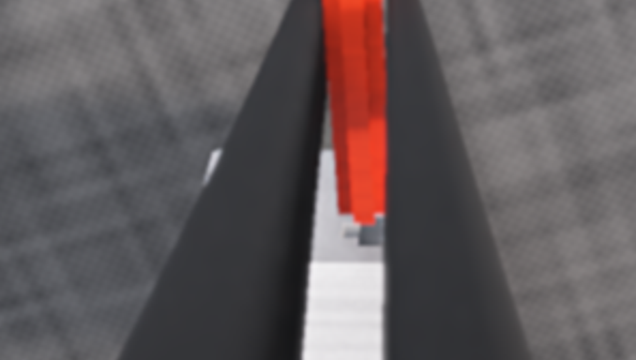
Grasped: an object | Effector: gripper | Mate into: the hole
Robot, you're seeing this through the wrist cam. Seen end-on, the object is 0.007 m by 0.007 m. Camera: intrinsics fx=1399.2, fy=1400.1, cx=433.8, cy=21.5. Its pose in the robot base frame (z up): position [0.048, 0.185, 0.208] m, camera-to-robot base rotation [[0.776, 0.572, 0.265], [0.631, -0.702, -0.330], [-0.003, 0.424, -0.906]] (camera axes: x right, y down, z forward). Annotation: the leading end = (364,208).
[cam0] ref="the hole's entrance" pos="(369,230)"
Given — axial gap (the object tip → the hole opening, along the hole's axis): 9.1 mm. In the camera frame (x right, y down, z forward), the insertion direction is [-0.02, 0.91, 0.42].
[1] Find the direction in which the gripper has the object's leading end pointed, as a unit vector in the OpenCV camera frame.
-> [0.02, 0.89, 0.46]
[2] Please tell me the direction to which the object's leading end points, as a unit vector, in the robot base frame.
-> [0.65, -0.76, -0.04]
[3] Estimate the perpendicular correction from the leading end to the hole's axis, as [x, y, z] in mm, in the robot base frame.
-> [0.3, 0.2, -8.5]
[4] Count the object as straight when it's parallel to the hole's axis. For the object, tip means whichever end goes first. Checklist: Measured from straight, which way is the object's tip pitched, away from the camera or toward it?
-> The tip is pitched 2° away from the camera.
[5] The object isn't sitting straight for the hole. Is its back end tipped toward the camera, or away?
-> Toward
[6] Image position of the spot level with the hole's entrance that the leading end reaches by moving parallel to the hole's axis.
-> (364,266)
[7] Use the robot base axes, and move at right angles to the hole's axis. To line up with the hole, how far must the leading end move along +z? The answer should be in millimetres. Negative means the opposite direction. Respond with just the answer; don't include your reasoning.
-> -8.5
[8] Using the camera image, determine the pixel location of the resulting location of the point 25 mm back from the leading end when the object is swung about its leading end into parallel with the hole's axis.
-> (363,36)
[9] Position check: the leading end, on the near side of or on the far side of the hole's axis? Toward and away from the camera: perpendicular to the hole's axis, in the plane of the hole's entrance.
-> Near side
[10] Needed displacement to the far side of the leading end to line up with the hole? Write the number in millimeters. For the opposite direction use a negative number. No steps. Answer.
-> +8.4
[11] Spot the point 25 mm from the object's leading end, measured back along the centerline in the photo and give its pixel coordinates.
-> (355,39)
